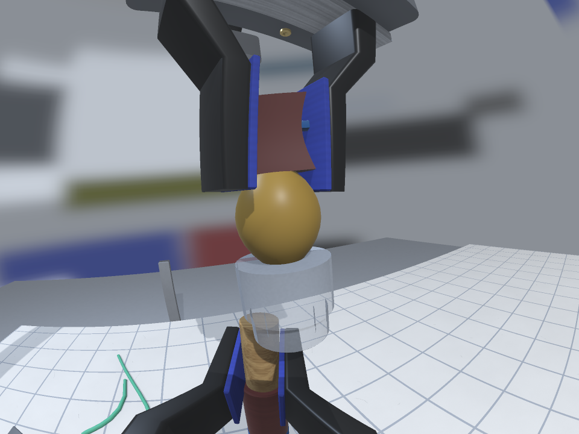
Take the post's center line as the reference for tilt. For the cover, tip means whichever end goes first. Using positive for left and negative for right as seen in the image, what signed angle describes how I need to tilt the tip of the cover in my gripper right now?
5.4°

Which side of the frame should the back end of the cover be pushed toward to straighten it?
Right

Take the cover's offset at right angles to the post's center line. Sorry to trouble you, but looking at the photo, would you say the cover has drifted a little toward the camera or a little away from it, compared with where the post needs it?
toward

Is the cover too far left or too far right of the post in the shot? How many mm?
Right, 10.5 mm

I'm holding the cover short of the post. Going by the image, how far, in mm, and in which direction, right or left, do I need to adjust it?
10.5 mm, left

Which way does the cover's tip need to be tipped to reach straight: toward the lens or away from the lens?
Toward the lens, by 2.7°.
